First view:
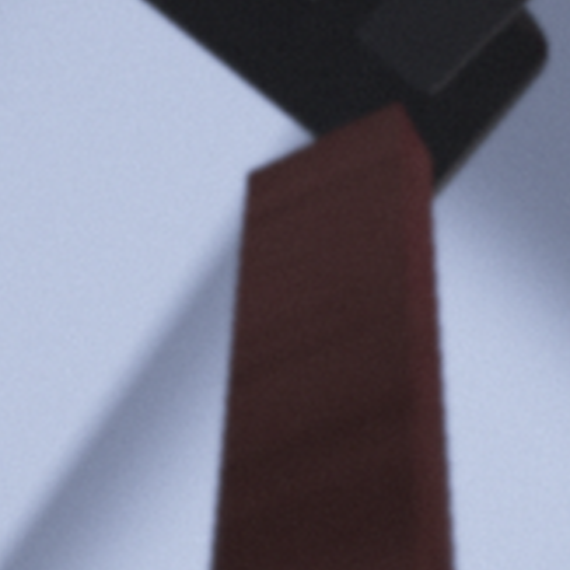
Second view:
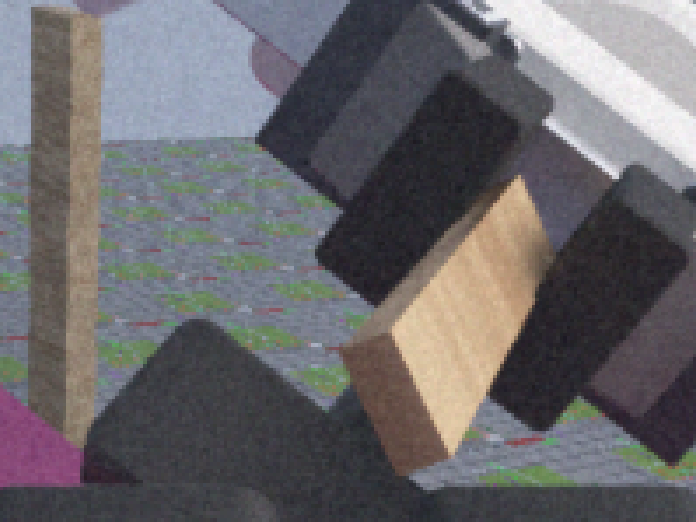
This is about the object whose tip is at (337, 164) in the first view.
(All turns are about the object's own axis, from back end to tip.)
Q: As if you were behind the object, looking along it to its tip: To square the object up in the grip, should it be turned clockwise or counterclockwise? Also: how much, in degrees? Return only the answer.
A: 28° clockwise
